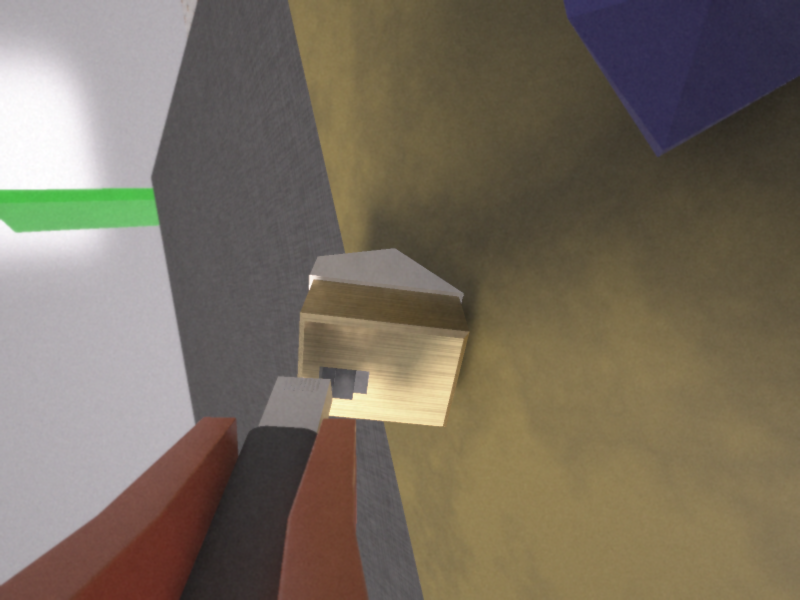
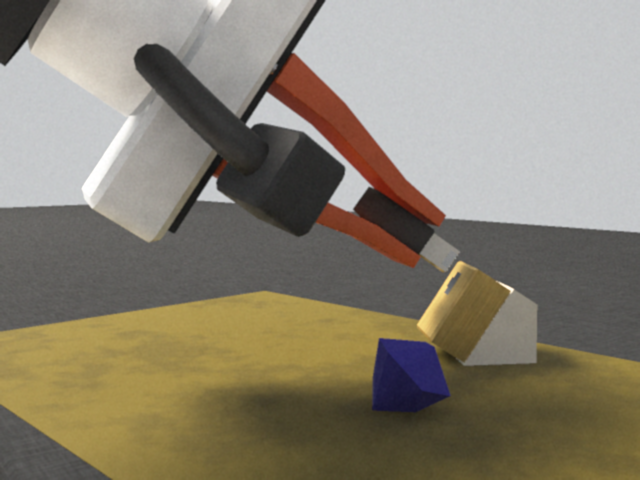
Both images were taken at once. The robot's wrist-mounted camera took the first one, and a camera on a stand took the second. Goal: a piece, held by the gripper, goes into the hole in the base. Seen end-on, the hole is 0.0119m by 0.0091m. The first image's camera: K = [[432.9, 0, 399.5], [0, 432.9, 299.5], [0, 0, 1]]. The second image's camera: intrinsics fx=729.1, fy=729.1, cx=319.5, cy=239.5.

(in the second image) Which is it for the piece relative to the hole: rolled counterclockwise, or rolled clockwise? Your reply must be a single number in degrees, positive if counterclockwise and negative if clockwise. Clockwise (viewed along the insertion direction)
7
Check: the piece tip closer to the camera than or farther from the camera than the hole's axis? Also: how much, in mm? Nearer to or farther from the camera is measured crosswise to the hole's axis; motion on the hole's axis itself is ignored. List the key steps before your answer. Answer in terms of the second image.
The second image: tip at (451, 262), hole at (452, 283)
The first image: tip at (306, 387), hole at (343, 380)
Let g be the gap along the axis, d the offset away from the second image's camera, and s the offset downward in the second image
s ≈ -7.9 mm
In the second image it looks 5.5 mm out along the axis: 0.95 g + 0.3 d = 5.5
In the first image it looks 2.7 mm out along the axis: 0.62 g + 0.79 d - 0.03 s = 2.7
Solving: g = 6.4 mm, d = -1.9 mm
Answer: closer, 1.9 mm
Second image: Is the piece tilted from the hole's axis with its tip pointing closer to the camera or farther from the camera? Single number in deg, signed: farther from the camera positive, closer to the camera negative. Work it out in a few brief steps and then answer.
If it were straight, the piece would be seen about 73° from end-on
It's seen about 82° from end-on
Its rear end leans 82 - 73 = 9° farther from the camera, so its tip points closer to the camera
Answer: -9
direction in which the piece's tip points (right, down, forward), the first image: [0.06, -0.58, 0.81]
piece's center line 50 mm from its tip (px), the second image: (364, 200)
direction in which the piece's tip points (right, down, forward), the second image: [0.81, 0.58, -0.03]
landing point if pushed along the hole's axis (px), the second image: (463, 269)
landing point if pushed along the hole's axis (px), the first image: (311, 370)
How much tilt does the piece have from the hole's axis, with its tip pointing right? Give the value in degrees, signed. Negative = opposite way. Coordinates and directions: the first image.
2
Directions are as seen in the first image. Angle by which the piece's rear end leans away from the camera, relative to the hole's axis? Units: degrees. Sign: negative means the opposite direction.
9
